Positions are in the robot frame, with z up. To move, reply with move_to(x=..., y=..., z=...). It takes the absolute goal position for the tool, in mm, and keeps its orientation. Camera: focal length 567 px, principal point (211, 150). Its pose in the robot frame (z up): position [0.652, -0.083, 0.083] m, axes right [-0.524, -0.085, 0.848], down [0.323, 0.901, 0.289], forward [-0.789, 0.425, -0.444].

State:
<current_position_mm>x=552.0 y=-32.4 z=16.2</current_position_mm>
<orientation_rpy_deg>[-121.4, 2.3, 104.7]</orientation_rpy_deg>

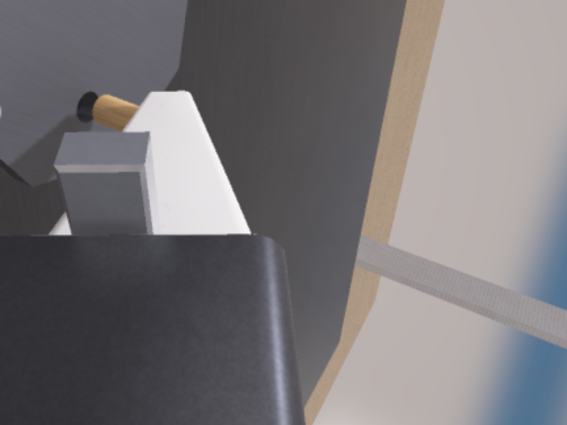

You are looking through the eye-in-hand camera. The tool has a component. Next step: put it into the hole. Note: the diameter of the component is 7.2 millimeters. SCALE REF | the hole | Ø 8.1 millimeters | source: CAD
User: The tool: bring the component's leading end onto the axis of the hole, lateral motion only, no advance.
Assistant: move_to(x=551.7, y=-31.4, z=16.2)

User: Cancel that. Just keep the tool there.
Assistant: move_to(x=552.0, y=-32.4, z=16.2)
